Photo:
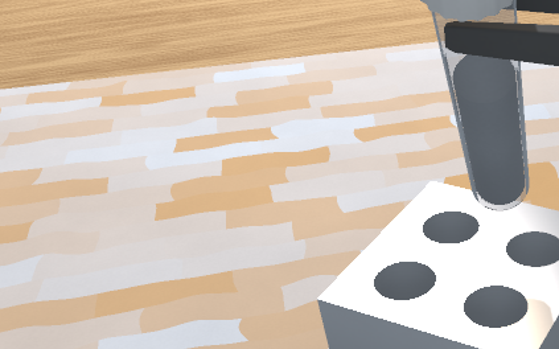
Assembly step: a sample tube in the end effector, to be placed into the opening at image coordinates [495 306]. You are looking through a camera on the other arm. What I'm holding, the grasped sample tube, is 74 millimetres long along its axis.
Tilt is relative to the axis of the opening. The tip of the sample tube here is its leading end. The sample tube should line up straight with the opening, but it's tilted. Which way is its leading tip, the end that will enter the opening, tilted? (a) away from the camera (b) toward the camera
a
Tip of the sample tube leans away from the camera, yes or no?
Yes
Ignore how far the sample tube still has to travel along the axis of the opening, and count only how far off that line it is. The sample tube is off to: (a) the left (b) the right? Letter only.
b
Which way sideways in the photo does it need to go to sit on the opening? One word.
left
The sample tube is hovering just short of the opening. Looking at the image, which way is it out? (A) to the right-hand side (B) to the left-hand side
A
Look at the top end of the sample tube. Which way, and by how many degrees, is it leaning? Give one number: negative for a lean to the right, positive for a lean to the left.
+4°
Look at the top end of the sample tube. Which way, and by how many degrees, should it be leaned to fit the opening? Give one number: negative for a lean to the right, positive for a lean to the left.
-4°
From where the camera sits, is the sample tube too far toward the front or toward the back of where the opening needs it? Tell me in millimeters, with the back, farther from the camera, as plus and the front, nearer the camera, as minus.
+19.4 mm
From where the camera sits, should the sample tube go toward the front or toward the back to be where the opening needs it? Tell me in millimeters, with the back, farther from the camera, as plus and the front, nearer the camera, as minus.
-19.4 mm
